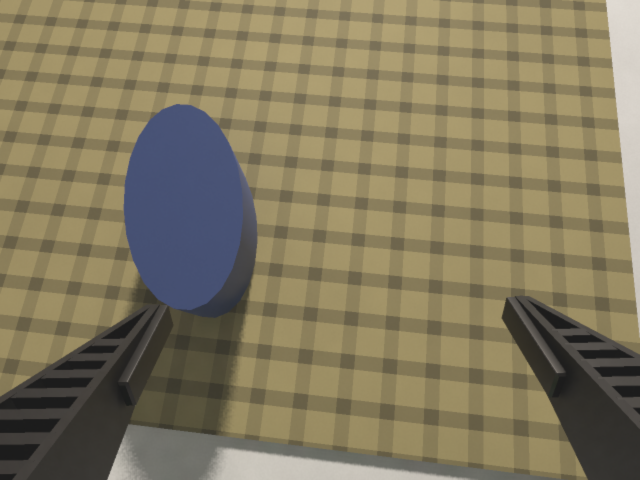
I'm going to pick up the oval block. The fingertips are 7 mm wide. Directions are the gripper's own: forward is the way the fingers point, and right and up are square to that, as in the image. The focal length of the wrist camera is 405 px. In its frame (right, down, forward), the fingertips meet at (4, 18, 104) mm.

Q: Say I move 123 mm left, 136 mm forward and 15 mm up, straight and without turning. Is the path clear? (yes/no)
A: no

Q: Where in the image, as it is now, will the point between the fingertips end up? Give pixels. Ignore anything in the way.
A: (97, 131)
